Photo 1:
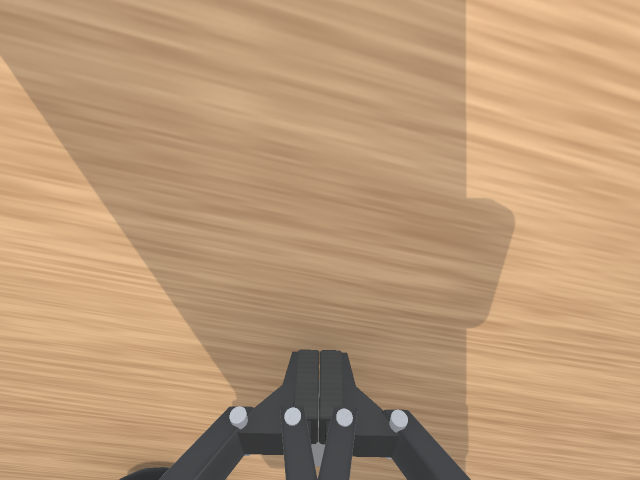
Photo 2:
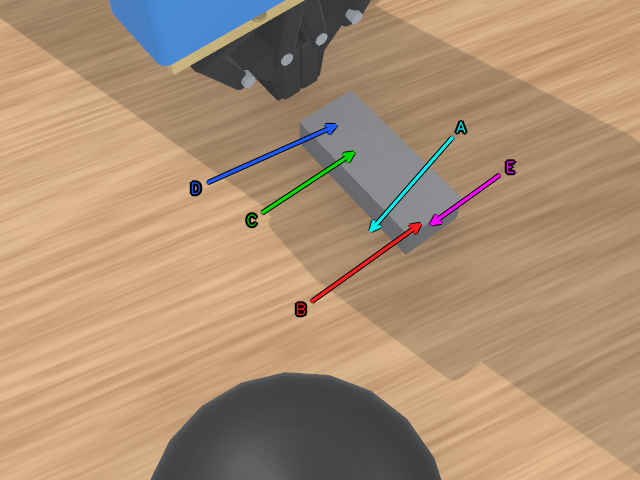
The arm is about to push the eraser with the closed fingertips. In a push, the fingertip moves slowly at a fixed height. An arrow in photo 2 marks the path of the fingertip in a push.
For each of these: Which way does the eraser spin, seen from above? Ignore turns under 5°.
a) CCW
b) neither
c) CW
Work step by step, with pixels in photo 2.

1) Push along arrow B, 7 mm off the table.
Center of mass: (377, 169)
Path: (312, 301) to (419, 224)
Looking along the push, its line passes 25 mm right of the center of mass.
Pushing on the right turns it counterclockwise.
Answer: a
